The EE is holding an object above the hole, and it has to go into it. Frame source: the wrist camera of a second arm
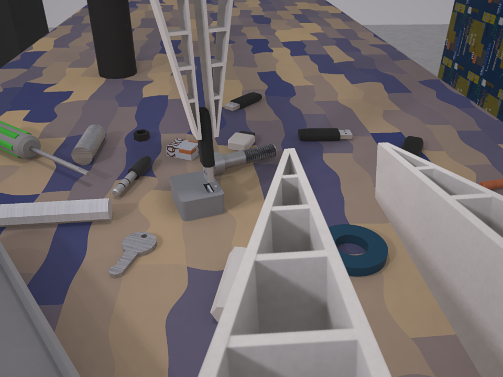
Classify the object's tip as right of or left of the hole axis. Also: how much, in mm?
Right, 0.6 mm

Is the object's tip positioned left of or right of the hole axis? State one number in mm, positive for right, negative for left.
0.6

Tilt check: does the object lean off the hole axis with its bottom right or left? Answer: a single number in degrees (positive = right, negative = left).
3

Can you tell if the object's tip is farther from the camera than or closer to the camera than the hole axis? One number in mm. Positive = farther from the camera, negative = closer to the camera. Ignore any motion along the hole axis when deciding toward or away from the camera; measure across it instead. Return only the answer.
-0.5

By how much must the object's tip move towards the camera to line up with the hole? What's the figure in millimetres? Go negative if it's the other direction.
-0.5

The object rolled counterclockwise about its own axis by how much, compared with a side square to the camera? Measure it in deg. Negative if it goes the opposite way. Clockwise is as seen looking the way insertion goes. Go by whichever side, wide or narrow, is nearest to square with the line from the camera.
11

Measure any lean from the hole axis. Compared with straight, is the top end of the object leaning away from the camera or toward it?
Away

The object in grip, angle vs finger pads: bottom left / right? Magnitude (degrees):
0 degrees
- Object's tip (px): [209, 179]
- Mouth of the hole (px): [208, 187]
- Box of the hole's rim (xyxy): [203, 183, 214, 192]
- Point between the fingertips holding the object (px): [205, 135]
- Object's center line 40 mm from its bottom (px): [203, 124]
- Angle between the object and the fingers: 0 degrees
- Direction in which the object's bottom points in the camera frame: [0.06, 0.91, 0.40]
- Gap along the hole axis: 6.9 mm
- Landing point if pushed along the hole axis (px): [209, 188]
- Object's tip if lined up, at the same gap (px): [208, 179]
